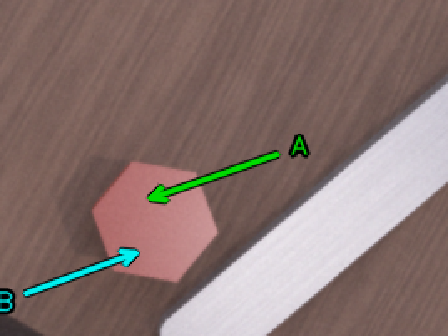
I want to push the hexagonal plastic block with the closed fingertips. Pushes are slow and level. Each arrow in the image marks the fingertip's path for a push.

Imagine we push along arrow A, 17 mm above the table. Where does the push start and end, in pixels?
From [277, 154] to [151, 198]

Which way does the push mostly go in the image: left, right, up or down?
left

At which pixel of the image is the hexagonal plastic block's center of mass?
[149, 219]

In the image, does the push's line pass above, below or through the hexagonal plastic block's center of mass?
Above it

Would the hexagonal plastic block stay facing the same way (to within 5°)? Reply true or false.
false
